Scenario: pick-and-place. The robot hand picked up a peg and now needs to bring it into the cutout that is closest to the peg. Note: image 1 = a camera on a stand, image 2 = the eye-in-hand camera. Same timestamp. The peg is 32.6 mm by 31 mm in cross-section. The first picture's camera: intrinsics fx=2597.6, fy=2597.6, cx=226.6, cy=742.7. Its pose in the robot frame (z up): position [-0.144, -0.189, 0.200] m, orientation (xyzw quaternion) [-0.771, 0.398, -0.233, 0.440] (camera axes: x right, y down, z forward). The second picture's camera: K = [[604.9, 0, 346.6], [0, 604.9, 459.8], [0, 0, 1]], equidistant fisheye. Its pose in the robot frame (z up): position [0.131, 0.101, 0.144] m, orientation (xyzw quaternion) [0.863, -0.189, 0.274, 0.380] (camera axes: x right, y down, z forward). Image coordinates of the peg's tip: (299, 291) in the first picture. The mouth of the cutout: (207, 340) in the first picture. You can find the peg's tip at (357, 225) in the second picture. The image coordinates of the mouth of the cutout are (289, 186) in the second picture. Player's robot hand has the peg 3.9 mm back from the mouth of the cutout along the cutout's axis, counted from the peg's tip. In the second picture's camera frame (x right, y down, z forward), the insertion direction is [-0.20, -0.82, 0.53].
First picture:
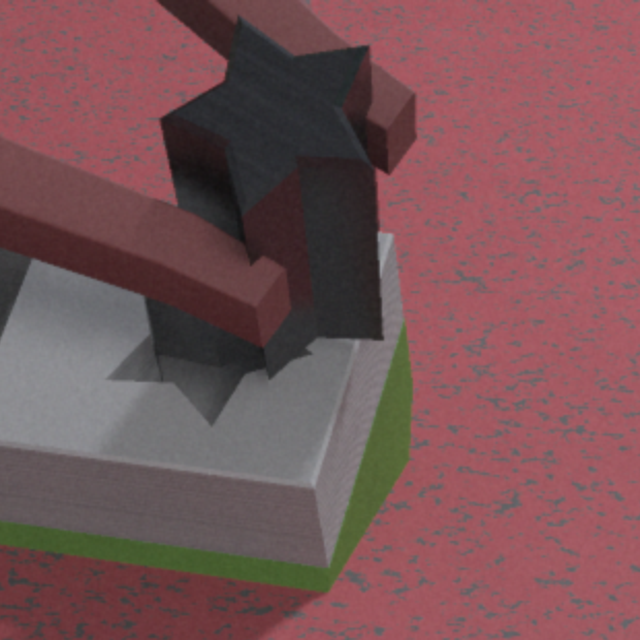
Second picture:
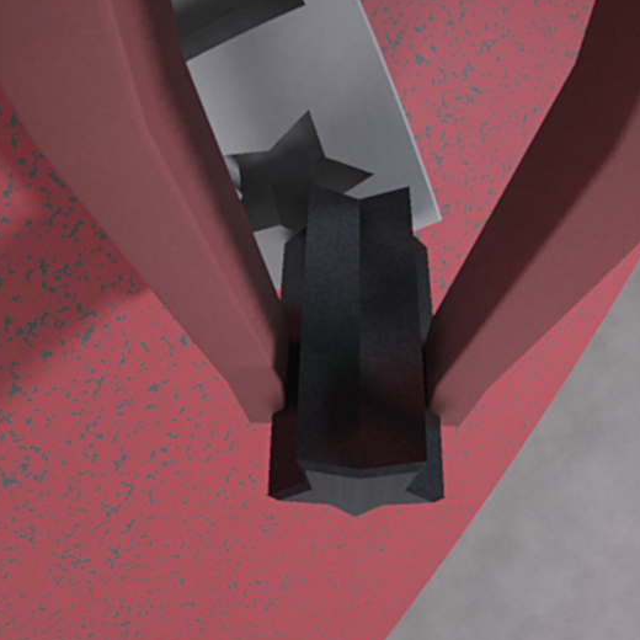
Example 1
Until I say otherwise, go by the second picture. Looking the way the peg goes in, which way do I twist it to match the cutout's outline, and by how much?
Counterclockwise, 21°
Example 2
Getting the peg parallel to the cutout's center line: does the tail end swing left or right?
Right
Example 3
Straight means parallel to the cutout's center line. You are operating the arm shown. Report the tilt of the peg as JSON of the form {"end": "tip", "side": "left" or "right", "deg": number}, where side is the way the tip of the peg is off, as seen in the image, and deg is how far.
{"end": "tip", "side": "right", "deg": 14}
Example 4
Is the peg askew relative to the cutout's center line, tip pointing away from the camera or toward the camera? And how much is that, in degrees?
9° toward
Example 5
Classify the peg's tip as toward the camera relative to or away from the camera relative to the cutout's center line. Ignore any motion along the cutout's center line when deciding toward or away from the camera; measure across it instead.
Away
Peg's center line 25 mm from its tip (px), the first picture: (290, 223)
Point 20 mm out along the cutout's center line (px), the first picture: (189, 260)
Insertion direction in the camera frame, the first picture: [0.14, 0.52, 0.84]
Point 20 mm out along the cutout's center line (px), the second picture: (303, 239)
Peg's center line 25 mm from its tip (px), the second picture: (357, 316)
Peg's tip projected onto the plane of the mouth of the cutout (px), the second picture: (353, 215)
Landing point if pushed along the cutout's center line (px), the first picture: (301, 307)
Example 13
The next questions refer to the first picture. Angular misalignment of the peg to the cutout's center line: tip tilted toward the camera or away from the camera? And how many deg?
17° away
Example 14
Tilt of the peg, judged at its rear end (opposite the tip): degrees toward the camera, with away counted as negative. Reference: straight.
17°
